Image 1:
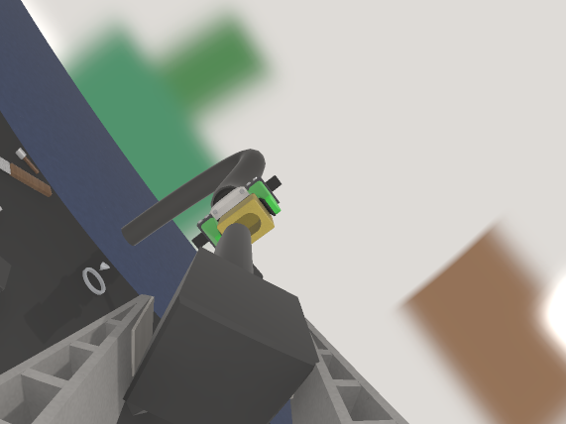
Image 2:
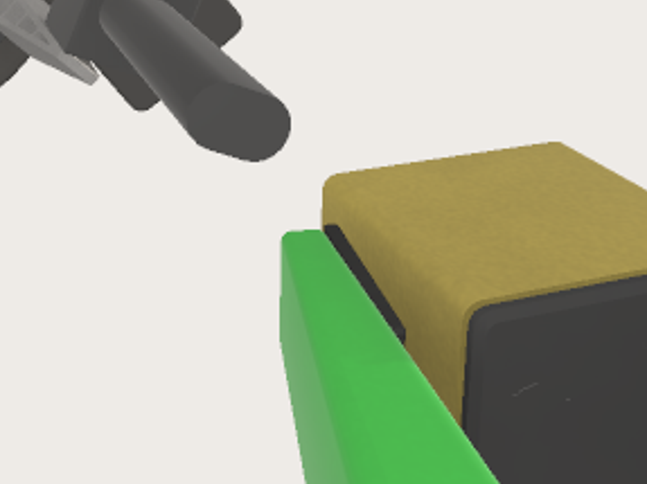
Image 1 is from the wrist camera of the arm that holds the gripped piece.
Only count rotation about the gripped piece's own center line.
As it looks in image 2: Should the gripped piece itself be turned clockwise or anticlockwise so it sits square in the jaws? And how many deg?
21° clockwise
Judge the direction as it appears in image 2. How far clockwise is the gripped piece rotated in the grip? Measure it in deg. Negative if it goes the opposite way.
-21
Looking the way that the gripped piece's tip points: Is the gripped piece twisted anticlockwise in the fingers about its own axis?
no
